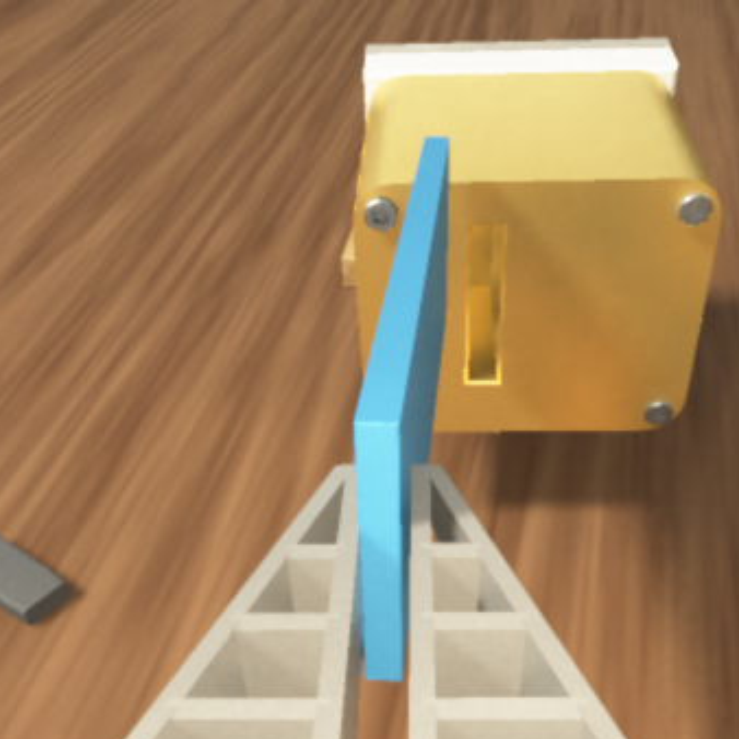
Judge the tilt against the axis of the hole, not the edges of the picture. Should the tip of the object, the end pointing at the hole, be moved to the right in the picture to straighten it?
No
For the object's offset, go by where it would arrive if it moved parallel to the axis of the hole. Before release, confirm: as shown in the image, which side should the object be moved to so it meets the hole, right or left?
Right
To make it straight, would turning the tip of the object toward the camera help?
Yes
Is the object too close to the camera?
Yes.
